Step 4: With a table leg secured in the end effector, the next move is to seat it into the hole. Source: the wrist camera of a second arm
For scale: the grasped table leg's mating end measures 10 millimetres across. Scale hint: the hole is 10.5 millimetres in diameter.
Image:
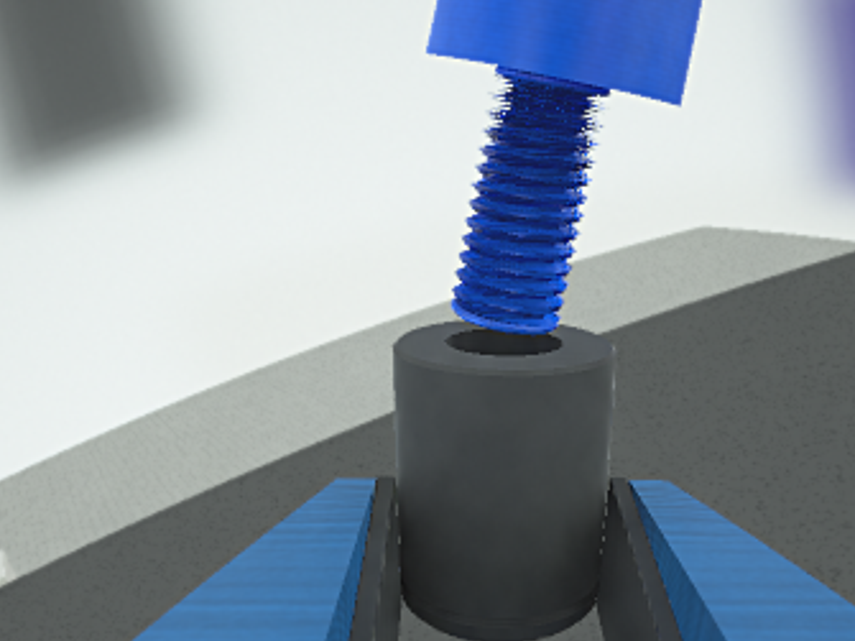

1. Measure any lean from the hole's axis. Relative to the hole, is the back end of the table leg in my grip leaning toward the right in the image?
Yes
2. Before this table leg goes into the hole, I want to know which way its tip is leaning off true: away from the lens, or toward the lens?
Away from the lens
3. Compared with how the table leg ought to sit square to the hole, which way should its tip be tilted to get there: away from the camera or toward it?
Toward it
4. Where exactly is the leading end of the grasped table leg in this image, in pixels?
(503, 316)
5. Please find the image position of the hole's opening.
(504, 341)
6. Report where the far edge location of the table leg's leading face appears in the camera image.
(504, 302)
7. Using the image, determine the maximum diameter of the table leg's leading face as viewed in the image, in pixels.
108 px
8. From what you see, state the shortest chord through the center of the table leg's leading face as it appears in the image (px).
30 px
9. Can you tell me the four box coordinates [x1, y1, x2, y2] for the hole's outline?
[446, 328, 563, 356]
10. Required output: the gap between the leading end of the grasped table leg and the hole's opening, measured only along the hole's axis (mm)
2.2 mm
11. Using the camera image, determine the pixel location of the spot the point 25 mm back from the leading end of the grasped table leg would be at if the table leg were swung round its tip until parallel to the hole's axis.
(506, 35)
